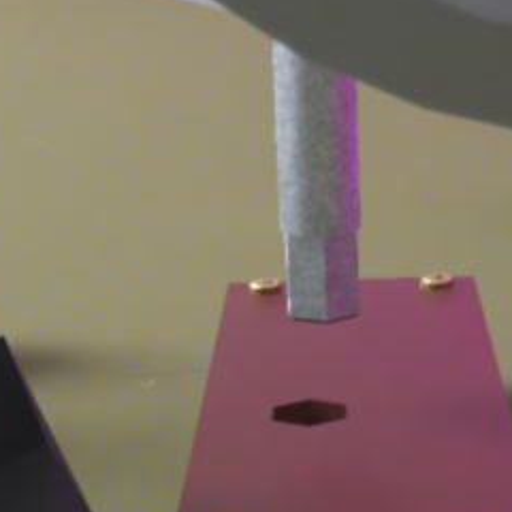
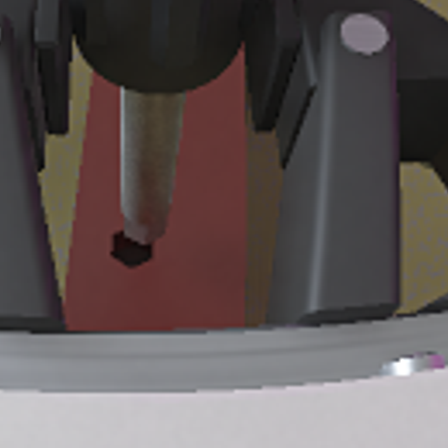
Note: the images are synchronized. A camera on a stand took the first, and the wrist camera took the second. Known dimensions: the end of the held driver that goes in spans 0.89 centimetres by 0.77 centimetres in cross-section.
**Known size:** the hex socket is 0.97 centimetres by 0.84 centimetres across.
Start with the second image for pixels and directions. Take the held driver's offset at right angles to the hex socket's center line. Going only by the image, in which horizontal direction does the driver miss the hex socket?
Rightward

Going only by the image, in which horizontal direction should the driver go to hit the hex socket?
Leftward

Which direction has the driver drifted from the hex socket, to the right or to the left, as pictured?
It has drifted to the right.
